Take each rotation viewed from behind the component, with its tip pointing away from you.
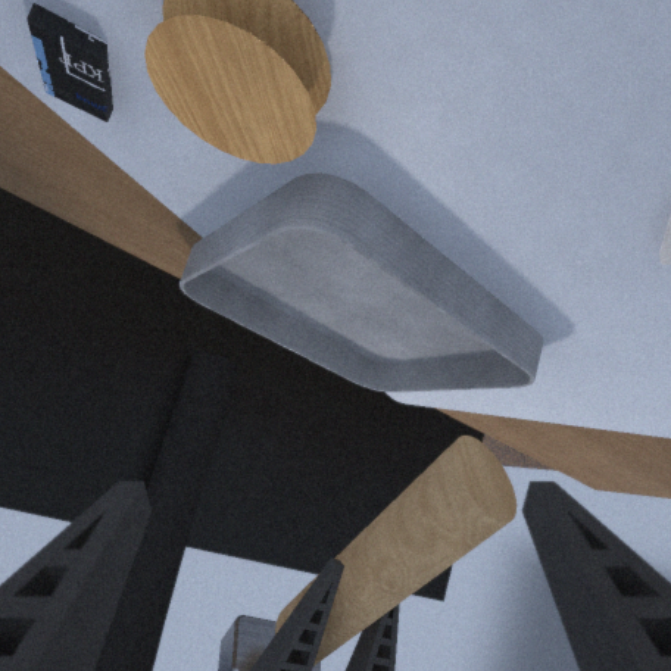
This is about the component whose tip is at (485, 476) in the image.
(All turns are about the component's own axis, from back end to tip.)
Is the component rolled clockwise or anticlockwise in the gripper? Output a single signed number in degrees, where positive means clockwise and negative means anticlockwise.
6

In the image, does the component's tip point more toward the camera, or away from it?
toward
